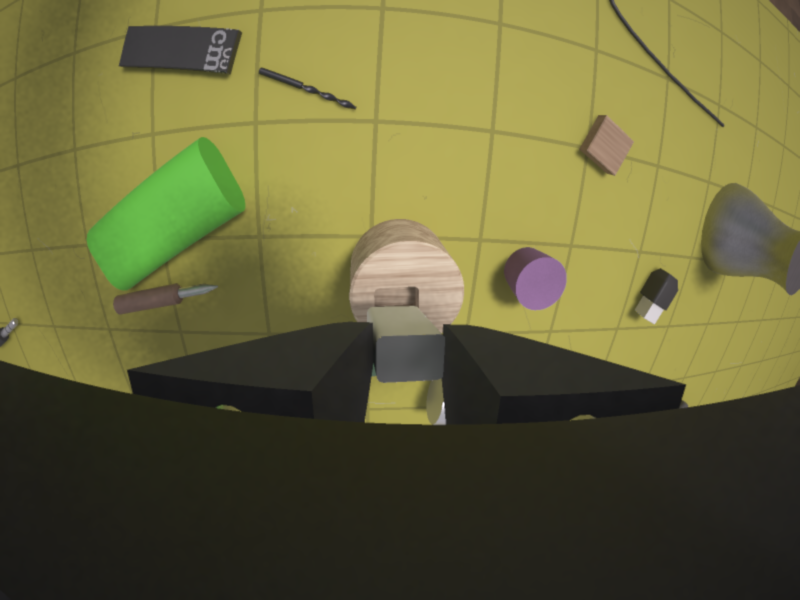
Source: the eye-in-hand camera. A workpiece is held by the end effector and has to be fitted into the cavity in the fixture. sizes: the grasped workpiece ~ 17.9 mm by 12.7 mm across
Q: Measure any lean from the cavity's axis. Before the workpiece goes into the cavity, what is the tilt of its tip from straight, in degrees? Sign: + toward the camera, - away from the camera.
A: -14°

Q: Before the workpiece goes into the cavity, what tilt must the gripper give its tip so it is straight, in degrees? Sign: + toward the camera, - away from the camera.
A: +14°

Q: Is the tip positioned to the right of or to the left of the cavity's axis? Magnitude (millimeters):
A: Left, 3 mm

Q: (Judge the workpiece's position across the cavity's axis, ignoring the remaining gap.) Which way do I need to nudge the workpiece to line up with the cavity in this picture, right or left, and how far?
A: Right, 3 mm
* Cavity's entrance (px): (396, 302)
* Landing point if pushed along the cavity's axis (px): (386, 287)
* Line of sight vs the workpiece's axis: 17 degrees
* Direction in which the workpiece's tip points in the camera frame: [-0.15, -0.20, 0.97]
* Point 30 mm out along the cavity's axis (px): (405, 339)

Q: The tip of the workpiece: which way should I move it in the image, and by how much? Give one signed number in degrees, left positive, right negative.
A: -5°

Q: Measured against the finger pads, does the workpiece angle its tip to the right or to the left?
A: Left

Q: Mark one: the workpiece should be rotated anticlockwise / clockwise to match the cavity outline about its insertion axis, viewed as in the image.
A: anticlockwise
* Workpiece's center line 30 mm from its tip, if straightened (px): (403, 378)
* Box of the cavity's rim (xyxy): [373, 286, 419, 317]

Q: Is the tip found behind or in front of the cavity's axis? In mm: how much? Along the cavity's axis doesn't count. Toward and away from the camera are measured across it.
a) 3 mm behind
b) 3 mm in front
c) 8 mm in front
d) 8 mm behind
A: c

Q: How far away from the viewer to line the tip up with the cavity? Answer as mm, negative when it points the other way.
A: 8
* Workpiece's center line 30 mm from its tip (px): (408, 354)
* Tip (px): (393, 324)
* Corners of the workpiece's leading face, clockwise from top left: (367, 307), (419, 306), (418, 341), (367, 343)
